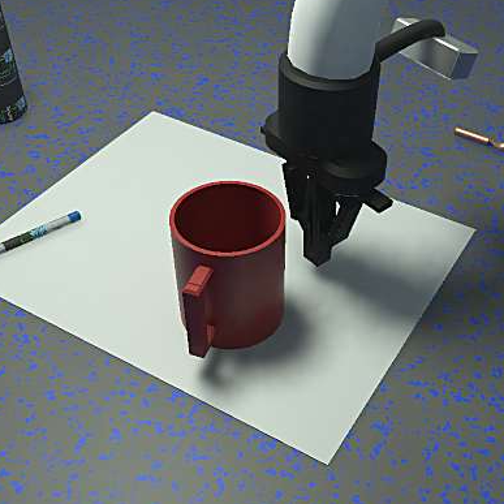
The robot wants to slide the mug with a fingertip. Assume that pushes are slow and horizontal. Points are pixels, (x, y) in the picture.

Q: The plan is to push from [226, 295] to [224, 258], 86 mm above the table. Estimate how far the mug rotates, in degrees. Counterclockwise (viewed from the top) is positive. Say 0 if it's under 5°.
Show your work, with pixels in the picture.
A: In the picture, it goes mostly up.
The center of mass is at [227, 277]. Projected to the push's height, it's at [225, 237].
The push's line passes through the center of mass.
Pushing up, through the center of mass, slides it with almost no turn.
Answer: 0
